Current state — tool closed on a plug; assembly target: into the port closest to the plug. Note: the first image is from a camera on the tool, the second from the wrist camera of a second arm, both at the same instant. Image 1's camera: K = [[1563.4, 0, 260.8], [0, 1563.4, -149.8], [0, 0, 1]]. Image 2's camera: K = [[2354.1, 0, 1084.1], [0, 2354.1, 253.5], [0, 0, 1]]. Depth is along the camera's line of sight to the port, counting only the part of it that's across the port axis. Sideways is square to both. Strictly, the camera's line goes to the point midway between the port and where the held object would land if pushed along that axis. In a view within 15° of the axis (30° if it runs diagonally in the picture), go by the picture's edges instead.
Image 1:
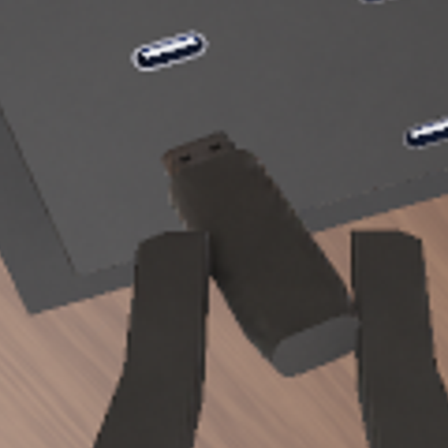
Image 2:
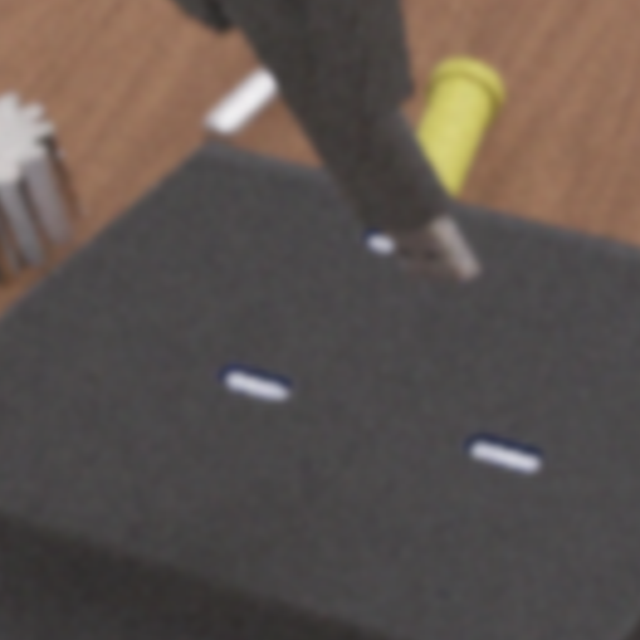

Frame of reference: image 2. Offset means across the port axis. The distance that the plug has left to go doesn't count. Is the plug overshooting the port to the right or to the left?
left
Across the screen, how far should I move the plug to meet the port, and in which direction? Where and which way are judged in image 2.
1.0 mm to the right
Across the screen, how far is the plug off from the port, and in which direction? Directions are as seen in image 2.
1.0 mm to the left
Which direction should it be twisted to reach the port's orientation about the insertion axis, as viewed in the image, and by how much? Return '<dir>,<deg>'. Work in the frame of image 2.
counterclockwise,6
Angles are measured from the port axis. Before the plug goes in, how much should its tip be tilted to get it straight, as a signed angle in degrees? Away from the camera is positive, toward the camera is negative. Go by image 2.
+9°
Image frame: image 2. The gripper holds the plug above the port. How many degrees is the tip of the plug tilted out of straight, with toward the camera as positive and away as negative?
+9°
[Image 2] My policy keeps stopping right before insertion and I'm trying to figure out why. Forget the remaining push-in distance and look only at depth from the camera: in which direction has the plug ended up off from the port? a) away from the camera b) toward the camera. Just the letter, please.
a
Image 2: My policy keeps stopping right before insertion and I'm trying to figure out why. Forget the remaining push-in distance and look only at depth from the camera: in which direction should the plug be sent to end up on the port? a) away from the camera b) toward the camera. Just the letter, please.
b
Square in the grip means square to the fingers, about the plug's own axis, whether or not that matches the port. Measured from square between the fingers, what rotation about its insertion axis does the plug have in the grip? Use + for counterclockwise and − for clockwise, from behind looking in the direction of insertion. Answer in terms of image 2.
11°
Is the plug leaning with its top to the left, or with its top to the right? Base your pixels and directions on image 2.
Top to the left
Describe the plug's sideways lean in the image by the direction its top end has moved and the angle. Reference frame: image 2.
Left, 14°
